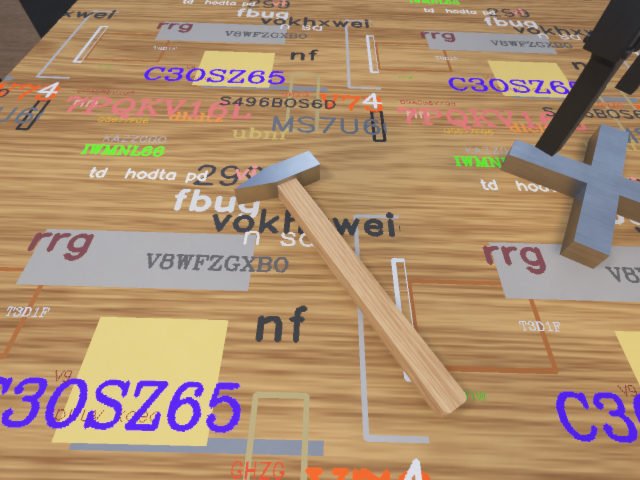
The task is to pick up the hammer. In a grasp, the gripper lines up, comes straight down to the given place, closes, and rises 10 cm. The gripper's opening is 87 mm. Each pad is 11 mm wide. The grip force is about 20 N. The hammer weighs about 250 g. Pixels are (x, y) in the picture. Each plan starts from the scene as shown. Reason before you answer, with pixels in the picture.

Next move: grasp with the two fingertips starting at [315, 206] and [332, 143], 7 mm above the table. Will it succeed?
Way in: a finger hits the hammer at [310, 199].
Answer: No

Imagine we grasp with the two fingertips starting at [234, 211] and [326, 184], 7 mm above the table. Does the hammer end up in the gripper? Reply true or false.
Way in: clear.
The fingers overlap it by 9 mm from their tips.
Width at the pads: 19 mm
Once gripped, the pads press on it about 5° from head-on.
Weight: about 250 g
Center of mass: [293, 190], 2 mm horizontally from the middle of where it's gripped
The pads can hold that.
Answer: true

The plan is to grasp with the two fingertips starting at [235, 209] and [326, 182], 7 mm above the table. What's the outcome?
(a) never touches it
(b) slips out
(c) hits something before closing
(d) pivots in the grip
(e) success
Way in: clear.
The fingers overlap it by 14 mm from their tips.
Width at the pads: 19 mm
Once gripped, the pads press on it head-on.
Weight: about 250 g
Center of mass: [293, 190], 4 mm horizontally from the middle of where it's gripped
The pads can hold that.
Answer: e

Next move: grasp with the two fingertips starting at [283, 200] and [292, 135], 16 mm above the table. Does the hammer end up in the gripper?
Way in: clear.
The fingers overlap it by 5 mm from their tips.
Width at the pads: 30 mm
Once gripped, the pads press on it about 5° from head-on.
Weight: about 250 g
Center of mass: [293, 190], 19 mm horizontally from the middle of where it's gripped
The pads can hold that.
Answer: Yes.

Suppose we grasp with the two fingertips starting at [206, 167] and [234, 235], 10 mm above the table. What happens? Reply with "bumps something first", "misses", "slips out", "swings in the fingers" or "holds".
Way in: clear.
Between the pads: nothing. They close 9 mm to the side of it.
Answer: misses
